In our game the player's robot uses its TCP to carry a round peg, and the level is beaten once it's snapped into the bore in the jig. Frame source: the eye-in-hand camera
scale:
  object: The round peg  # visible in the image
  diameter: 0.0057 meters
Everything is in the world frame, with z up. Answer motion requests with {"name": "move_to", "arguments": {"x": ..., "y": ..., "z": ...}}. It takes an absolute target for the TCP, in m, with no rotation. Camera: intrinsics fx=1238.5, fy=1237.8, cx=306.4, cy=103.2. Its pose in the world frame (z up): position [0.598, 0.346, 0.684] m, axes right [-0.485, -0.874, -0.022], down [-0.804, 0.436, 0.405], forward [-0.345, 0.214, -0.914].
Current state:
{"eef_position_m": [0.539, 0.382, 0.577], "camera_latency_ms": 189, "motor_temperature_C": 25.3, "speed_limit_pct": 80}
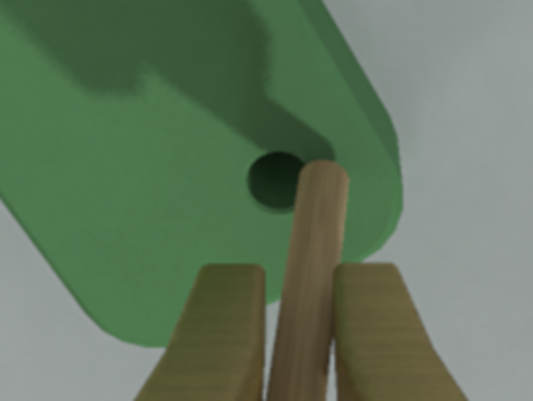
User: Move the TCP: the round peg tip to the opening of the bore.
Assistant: {"name": "move_to", "arguments": {"x": 0.540, "y": 0.387, "z": 0.575}}
